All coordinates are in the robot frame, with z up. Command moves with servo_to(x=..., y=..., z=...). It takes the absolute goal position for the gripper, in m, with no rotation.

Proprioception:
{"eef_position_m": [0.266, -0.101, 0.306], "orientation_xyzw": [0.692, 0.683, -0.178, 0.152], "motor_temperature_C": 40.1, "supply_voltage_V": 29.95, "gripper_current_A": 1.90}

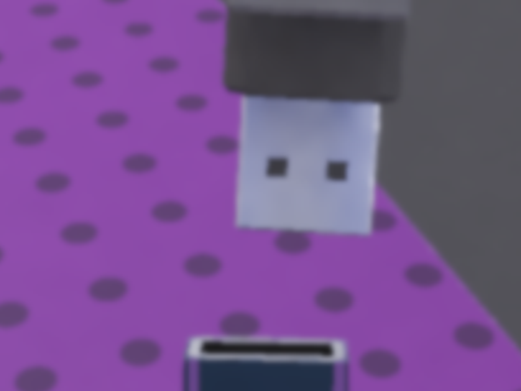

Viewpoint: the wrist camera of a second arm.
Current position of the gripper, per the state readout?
[0.266, -0.101, 0.306]
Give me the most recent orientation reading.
[0.692, 0.683, -0.178, 0.152]
